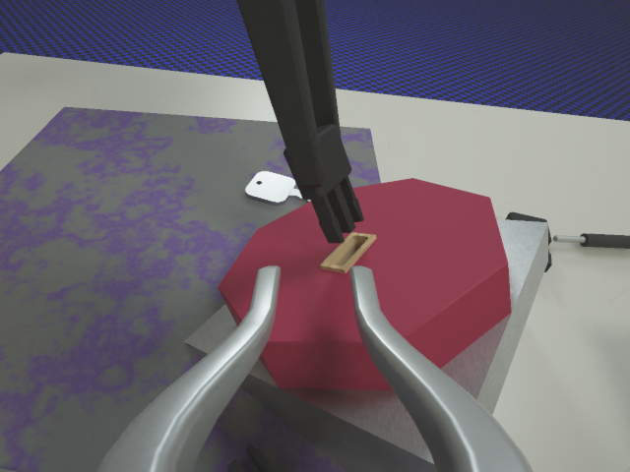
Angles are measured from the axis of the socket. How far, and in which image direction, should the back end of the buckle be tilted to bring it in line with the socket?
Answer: 5° to the right
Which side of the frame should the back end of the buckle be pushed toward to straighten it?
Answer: Right
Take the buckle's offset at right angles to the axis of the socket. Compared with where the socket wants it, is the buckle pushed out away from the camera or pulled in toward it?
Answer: Pushed out
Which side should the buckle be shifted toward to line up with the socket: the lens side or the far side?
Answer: the lens side
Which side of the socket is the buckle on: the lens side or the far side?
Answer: the far side
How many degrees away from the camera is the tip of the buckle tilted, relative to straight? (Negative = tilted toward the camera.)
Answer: -4°
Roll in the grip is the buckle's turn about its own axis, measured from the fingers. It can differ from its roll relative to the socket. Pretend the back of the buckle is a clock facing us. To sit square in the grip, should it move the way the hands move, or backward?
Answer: It should move backward, 19°.
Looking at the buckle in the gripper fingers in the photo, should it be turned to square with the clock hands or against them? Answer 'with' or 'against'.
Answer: against
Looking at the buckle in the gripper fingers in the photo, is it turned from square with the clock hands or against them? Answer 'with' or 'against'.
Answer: with
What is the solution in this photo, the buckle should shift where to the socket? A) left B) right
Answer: A
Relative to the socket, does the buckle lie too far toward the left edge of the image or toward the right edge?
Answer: It lies too far toward the right edge.
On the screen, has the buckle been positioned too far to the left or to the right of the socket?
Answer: It has been positioned too far to the right.
